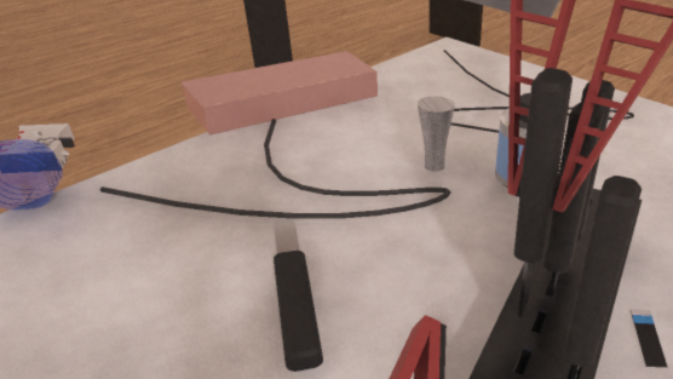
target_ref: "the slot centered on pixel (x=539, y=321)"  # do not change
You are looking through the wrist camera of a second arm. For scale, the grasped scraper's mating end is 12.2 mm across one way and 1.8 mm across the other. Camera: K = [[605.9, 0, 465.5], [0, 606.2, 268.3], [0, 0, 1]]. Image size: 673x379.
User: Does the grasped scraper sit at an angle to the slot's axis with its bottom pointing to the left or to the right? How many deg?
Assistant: 1 deg right
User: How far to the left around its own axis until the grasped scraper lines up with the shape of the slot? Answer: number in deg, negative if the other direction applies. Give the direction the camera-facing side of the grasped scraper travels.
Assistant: -1
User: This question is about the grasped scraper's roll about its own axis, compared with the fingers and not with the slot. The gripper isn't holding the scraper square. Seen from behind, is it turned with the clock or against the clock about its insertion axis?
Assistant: It's turned against the clock.
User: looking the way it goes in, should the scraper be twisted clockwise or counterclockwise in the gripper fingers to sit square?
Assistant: clockwise
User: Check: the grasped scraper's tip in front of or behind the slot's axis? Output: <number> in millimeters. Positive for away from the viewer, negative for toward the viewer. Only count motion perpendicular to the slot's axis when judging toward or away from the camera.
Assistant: 5.2
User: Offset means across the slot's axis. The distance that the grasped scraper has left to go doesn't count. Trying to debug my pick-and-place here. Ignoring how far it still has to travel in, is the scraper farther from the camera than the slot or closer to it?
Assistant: Farther
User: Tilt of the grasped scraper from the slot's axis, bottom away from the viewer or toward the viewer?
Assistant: Away
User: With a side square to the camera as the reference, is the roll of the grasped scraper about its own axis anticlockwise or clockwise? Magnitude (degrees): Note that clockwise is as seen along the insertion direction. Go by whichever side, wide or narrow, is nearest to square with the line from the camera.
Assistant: 12 deg clockwise
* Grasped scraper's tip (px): (523, 310)
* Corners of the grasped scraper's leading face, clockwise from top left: (525, 302), (527, 303), (520, 317), (518, 317)
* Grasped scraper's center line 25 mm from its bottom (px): (528, 269)
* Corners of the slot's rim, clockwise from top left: (539, 310), (547, 312), (539, 332), (531, 330)
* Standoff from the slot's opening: 0.3 mm
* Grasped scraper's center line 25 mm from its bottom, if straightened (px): (529, 269)
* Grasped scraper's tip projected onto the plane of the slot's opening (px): (523, 310)
